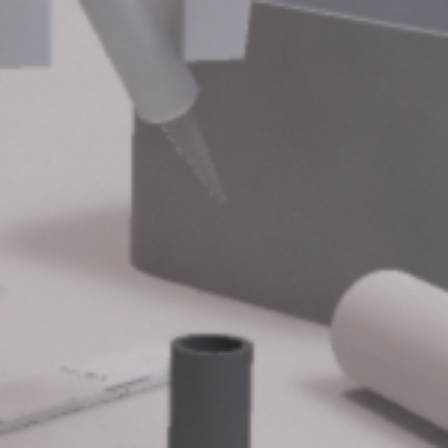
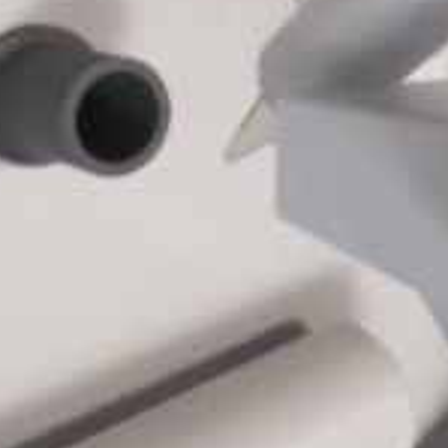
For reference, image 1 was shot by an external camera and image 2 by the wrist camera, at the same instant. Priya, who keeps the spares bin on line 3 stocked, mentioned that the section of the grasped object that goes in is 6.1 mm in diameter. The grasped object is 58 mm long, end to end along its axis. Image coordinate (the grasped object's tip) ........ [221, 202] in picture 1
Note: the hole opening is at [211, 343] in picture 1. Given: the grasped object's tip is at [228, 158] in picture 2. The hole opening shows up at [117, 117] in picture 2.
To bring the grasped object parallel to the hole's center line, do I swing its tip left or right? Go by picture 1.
left

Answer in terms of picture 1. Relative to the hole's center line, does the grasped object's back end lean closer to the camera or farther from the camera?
closer
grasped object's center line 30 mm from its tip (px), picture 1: [139, 46]
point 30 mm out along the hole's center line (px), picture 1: [216, 159]
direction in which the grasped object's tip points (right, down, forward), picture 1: [0.42, 0.76, 0.50]
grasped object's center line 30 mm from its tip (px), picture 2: [366, 28]
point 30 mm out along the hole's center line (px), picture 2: [271, 159]
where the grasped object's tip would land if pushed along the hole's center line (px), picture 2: [115, 125]
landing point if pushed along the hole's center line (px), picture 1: [217, 344]
